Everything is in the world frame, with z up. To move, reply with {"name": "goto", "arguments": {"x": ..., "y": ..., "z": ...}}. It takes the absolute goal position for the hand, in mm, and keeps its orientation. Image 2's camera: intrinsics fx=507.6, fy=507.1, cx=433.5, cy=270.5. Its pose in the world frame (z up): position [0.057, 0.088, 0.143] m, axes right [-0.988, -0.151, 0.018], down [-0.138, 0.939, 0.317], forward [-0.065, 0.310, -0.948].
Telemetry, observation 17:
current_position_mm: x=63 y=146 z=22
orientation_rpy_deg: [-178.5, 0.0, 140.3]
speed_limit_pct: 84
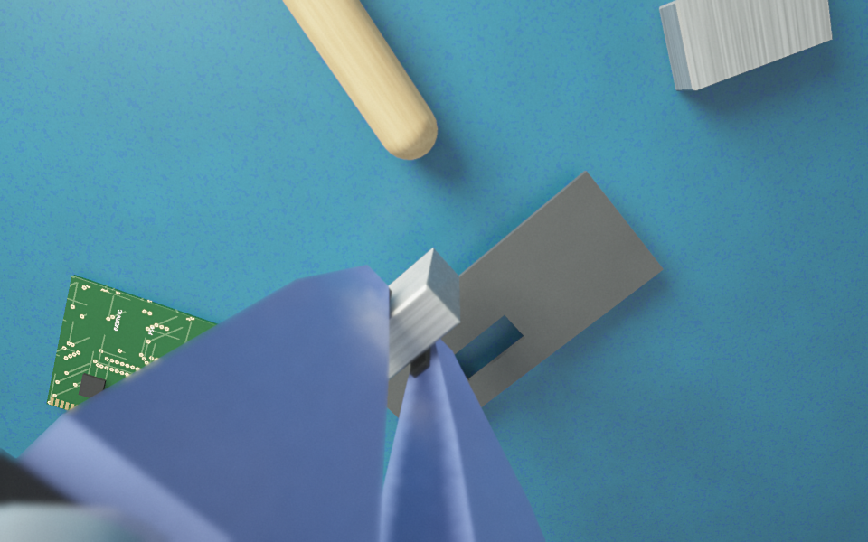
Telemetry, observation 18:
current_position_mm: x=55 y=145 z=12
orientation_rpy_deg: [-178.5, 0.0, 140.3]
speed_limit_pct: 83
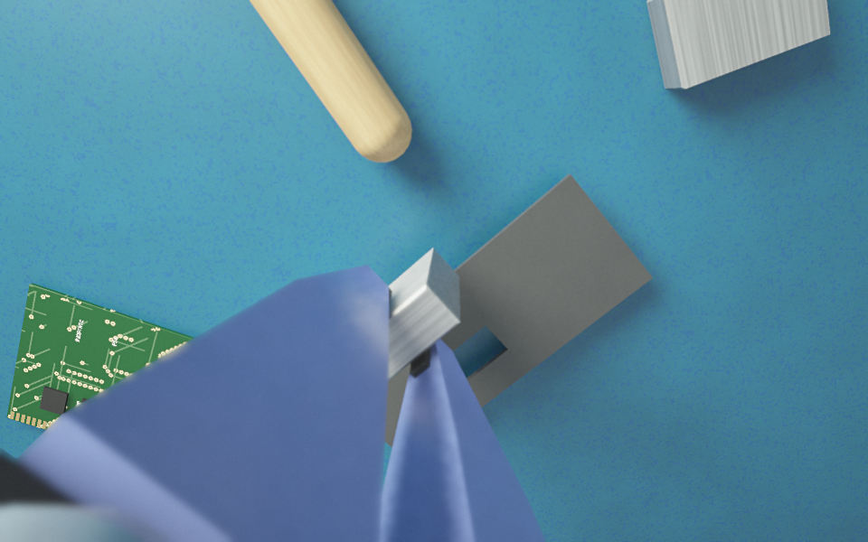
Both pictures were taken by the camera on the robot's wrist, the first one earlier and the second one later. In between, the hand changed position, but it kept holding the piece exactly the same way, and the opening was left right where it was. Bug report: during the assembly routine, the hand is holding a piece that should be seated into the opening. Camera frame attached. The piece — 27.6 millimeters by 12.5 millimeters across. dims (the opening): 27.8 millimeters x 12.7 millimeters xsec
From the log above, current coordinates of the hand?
x=55 y=145 z=12
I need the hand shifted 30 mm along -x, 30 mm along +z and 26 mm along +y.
{"name": "goto", "arguments": {"x": 25, "y": 171, "z": 42}}
